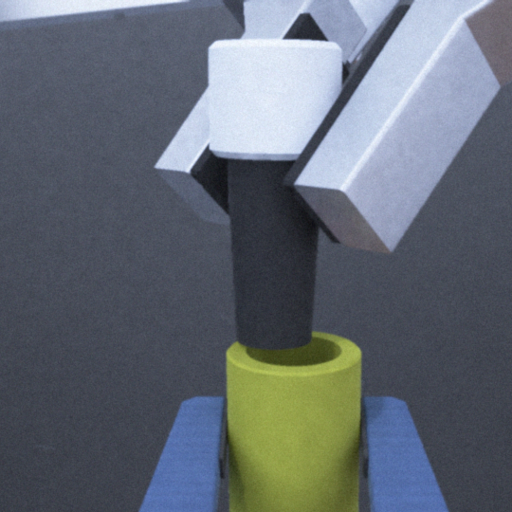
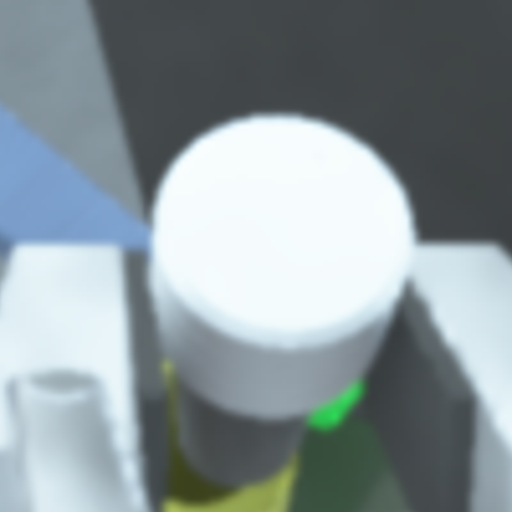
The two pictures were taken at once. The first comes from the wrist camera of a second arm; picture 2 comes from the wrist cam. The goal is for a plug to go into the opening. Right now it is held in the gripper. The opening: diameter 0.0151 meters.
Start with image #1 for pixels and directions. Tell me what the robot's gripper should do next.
Swing the plug's back end 2° closer to the camera, pivoting on its tip. Move the plug 3 mm right and 3 mm closer to the camera. Then push it straight in.

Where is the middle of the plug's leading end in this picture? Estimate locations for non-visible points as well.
[274, 339]

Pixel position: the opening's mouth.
[293, 350]

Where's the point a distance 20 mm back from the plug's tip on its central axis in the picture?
[274, 214]

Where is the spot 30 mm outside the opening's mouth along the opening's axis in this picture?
[293, 157]

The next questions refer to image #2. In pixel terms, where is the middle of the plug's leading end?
[237, 430]

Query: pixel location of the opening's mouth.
[193, 435]

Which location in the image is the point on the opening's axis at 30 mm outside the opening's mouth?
[204, 301]

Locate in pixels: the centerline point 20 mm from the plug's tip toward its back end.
[255, 352]

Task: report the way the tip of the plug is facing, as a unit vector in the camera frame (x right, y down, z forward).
[0.00, 0.49, 0.87]

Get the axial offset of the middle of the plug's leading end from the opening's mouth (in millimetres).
1

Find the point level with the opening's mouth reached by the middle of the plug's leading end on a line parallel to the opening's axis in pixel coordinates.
[237, 433]

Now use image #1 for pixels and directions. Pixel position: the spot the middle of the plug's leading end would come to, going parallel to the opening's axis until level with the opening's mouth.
[274, 343]

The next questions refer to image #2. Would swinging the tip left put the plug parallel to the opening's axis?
No

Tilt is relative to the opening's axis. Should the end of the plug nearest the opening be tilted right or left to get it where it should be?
right
